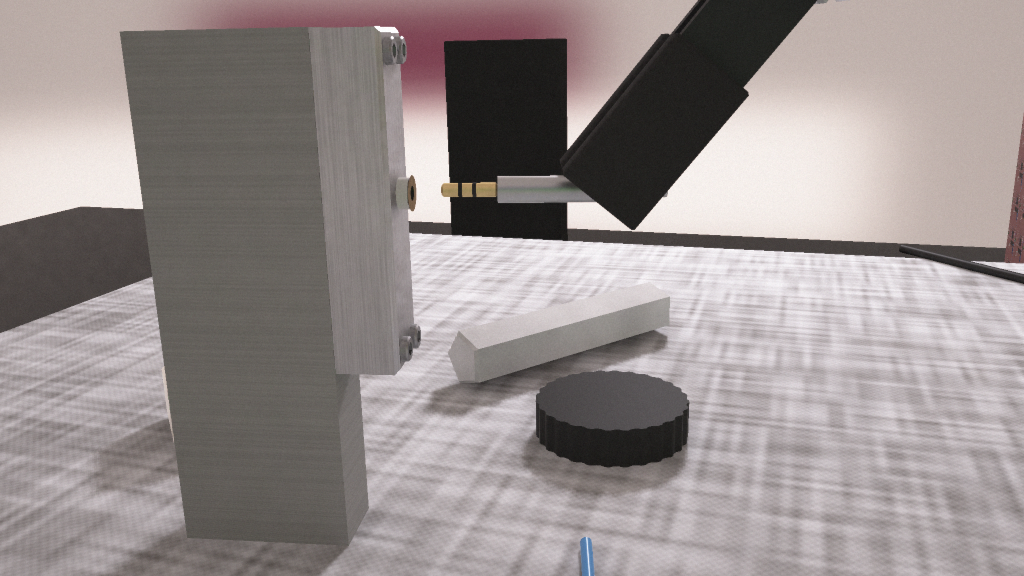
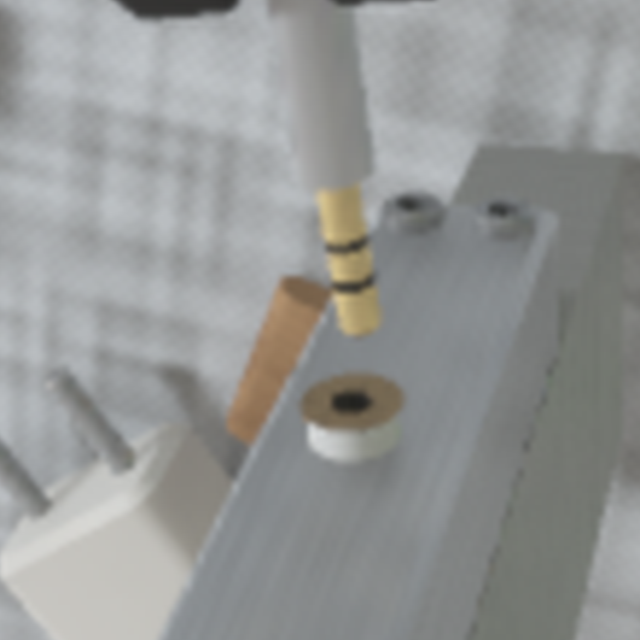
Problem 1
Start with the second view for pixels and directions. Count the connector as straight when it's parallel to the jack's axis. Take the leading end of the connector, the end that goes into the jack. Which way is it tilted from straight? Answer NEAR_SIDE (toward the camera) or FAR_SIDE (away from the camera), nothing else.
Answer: NEAR_SIDE

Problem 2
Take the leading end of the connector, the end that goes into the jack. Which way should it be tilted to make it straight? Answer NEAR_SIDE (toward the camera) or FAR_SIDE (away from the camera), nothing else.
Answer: FAR_SIDE

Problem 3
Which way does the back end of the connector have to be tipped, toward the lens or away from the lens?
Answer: Toward the lens

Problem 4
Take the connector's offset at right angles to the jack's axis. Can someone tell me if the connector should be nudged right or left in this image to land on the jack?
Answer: It should be nudged left.

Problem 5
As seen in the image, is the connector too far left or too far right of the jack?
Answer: Too far right

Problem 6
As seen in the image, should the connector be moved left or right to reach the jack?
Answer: Left

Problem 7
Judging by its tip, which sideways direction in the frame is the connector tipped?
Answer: Right

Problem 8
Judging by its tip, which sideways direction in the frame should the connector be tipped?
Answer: Left

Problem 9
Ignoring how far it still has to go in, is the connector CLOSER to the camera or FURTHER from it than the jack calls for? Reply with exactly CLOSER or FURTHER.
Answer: CLOSER
